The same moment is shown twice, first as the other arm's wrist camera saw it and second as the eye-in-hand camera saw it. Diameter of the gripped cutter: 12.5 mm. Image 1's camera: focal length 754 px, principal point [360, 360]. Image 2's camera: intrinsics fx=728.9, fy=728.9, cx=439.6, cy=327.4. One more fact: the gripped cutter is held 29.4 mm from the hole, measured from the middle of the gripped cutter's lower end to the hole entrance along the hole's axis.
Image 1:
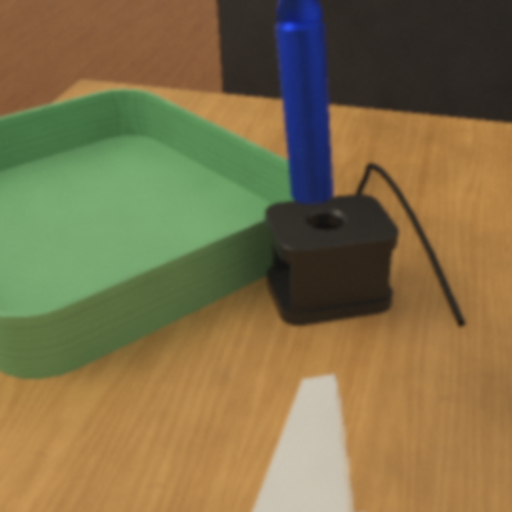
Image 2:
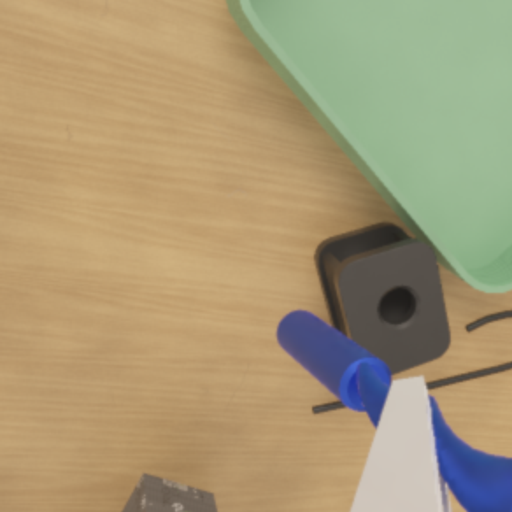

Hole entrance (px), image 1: [325, 219]
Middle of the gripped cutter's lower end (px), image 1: [312, 198]
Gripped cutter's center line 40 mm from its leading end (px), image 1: [301, 51]
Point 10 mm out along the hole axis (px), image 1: [326, 193]
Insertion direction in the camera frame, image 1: [-0.05, 0.77, 0.64]
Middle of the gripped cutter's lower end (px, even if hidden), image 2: [297, 331]
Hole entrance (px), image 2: [399, 307]
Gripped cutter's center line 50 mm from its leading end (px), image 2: [373, 390]
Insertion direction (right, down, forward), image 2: [-0.39, -0.34, 0.86]
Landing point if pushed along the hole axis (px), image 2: [275, 298]
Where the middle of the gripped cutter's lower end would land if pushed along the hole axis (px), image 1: [311, 283]
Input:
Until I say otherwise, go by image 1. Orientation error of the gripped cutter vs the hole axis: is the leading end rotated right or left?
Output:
Right
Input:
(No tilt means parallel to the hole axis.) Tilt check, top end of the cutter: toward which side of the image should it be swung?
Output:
Right
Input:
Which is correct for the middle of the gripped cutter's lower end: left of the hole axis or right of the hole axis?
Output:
Left
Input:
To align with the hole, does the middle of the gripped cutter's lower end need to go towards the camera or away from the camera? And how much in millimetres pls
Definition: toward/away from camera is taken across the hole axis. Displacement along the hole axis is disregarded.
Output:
Away, 41 mm
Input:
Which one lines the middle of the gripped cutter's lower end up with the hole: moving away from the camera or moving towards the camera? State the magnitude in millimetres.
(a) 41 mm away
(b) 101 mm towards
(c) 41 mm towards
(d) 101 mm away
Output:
a
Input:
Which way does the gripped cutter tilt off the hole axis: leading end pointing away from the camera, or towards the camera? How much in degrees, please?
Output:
Towards, 6°
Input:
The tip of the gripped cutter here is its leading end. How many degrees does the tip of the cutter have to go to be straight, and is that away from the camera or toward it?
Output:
6°, away from the camera
